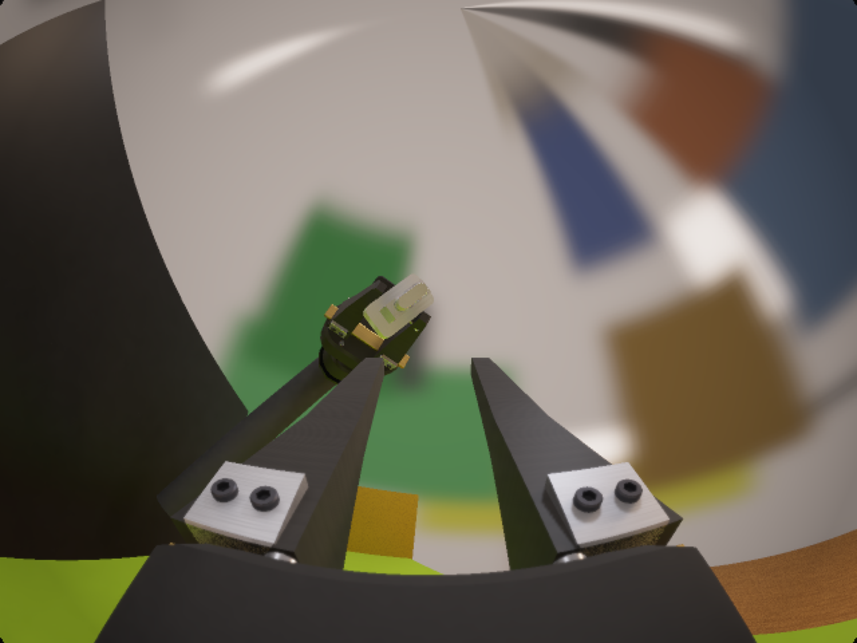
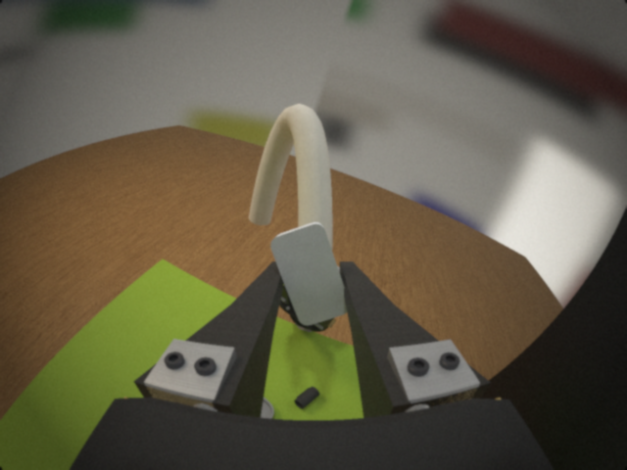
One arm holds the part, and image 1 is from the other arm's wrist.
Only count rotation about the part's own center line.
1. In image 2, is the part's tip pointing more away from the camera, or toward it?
away
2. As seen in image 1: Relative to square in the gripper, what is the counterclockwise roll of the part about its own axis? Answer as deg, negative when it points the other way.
-19
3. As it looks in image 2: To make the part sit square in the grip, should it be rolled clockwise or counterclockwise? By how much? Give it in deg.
19° clockwise
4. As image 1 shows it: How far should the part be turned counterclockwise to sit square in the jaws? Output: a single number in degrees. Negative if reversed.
19
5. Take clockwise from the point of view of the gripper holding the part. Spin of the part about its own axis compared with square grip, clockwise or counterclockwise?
counterclockwise
